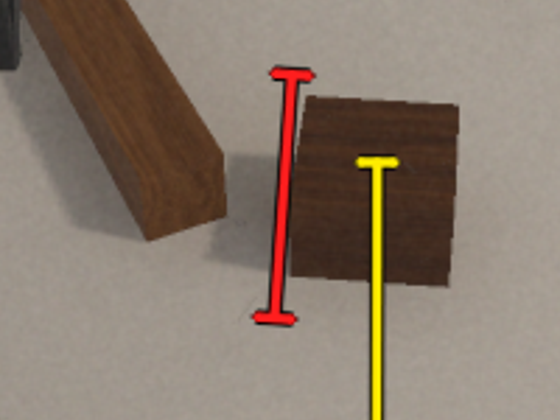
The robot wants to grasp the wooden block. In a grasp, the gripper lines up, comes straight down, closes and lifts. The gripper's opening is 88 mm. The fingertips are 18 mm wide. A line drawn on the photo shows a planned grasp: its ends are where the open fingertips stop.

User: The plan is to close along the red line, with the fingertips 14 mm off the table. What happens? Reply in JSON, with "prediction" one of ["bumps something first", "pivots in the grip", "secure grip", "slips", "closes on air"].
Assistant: {"prediction": "secure grip"}
